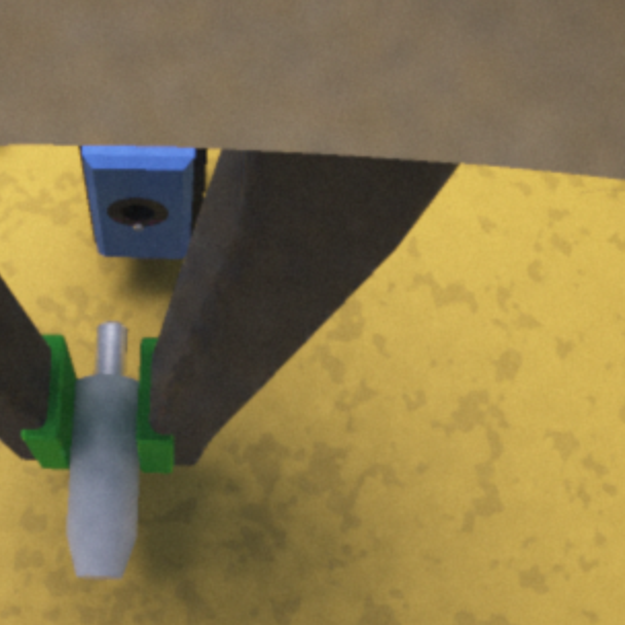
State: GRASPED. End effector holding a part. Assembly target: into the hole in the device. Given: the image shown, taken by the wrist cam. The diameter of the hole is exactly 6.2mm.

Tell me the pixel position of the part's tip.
[112, 324]

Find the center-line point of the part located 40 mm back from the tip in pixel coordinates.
[100, 554]

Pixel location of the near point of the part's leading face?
[112, 320]

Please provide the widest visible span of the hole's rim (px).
34 px

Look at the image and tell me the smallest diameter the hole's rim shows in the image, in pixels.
16 px

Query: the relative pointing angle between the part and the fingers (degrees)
90°

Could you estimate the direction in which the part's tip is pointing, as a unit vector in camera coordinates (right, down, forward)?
[0.04, -0.96, 0.28]

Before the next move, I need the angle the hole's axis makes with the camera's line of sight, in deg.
62°

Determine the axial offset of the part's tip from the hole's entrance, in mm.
20.7 mm

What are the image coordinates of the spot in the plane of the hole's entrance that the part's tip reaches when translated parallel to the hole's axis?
[118, 219]

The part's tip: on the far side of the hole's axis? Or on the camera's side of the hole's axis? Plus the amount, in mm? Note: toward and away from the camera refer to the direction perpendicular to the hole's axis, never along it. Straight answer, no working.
far side, 3.1 mm

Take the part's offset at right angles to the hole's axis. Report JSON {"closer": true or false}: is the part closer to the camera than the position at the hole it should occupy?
{"closer": false}
